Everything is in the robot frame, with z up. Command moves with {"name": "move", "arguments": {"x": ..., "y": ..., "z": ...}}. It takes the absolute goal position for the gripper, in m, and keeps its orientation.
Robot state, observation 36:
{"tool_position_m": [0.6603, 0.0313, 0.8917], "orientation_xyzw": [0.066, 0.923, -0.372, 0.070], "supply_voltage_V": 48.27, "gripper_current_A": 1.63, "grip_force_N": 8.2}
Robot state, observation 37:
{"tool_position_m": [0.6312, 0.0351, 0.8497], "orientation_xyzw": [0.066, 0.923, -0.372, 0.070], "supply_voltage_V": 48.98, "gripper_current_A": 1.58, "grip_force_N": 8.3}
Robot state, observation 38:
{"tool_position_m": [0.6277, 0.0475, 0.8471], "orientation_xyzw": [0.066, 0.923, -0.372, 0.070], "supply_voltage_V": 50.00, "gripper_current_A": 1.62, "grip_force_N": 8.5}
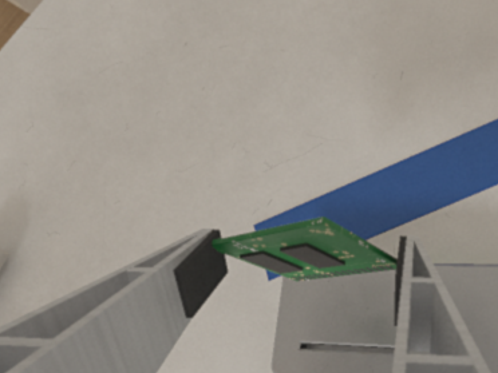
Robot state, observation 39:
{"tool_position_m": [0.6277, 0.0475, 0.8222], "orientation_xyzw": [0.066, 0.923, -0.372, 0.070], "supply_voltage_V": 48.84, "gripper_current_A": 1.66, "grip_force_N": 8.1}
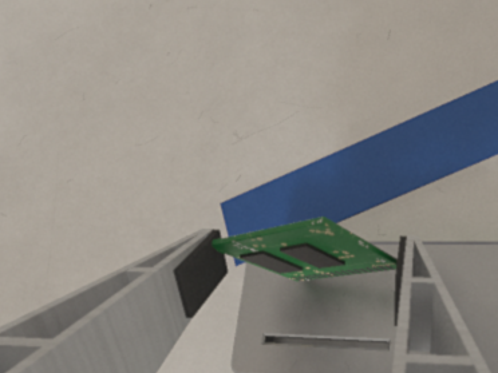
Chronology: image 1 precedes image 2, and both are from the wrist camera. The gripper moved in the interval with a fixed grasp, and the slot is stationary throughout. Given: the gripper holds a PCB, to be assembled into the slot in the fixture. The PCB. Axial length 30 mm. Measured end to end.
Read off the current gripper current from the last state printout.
1.66 A

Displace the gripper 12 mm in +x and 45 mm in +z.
{"name": "move", "arguments": {"x": 0.6397, "y": 0.0475, "z": 0.8672}}
